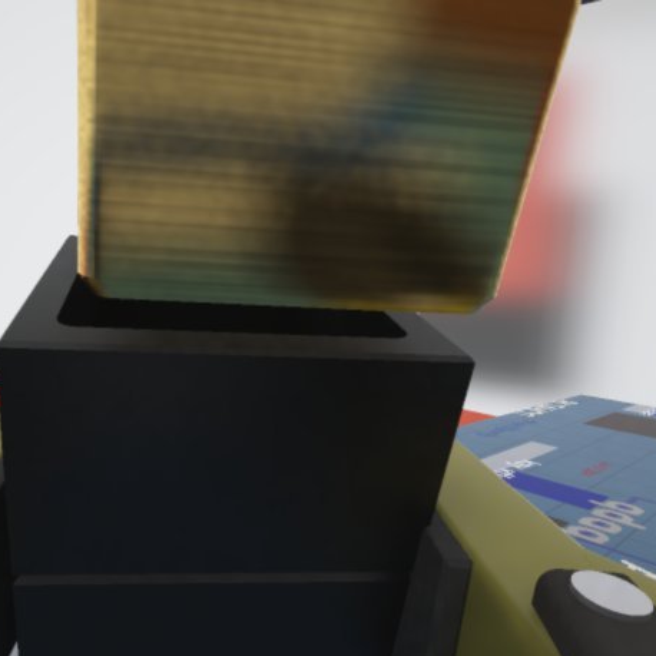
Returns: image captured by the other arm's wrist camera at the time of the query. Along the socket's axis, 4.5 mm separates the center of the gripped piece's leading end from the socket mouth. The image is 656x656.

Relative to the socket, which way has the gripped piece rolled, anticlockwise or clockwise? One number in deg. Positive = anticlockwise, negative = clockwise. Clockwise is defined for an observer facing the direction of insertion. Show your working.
Across its leading end, its midline runs from [102, 247] to [403, 264]
Matched to the socket, that would run from [102, 246] to [404, 265]
So it's rolled about 1° anticlockwise
Final answer: 1
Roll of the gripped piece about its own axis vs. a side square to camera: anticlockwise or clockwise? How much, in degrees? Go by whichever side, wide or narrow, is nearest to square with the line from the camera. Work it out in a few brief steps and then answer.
Across its leading end, its midline runs from [102, 247] to [403, 264]
Square to the camera, that would run from [108, 240] to [414, 273]
So it's rolled about 12° anticlockwise
Final answer: Anticlockwise, 12°
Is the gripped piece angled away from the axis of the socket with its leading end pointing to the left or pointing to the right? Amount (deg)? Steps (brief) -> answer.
Leading end at [258, 256]
10 mm back along its center line: [272, 139]
If it were straight, that would be at [270, 139]
The difference has a component of 1.3 px to the right
At about 11.93 px/mm, that's 1.3 / 11.93 = 0.1 mm
Its tail end leans asin(0.1 / 10) = 1° that way, so its leading end points to the left
Final answer: Left, 1°
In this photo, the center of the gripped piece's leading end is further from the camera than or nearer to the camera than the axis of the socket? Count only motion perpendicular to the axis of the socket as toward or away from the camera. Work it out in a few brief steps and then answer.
Leading end at [258, 256], socket at [220, 280]
Gap along the axis ≈ 4.5 mm
Pushed straight in, it lands at [253, 302]
Its miss has a component of 19.2 px nearer to the camera
Scale that way ≈ 2.96 px/mm
Offset = 19.2 / 2.96 = 6.5 mm
Final answer: Nearer
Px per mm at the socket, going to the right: 9.6
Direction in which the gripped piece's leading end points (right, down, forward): [-0.08, 0.92, 0.38]
